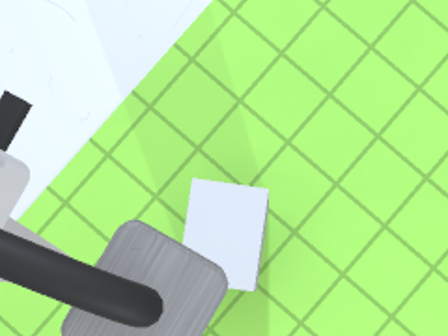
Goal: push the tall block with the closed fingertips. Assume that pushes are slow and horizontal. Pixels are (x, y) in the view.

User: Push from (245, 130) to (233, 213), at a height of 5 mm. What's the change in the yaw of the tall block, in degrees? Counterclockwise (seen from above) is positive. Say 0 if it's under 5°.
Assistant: 0
